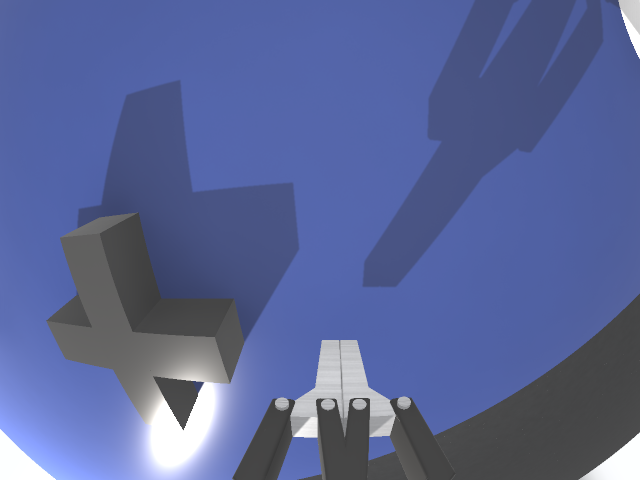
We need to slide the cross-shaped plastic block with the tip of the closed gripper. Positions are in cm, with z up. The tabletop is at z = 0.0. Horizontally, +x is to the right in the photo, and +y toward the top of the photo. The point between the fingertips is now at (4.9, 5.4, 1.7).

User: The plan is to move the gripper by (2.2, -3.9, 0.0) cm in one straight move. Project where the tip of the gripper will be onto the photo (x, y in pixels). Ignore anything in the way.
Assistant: (377, 404)

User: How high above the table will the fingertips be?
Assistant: 1.7 cm

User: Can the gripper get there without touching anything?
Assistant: Yes

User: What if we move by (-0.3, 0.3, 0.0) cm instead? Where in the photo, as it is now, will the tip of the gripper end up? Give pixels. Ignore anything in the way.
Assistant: (333, 345)
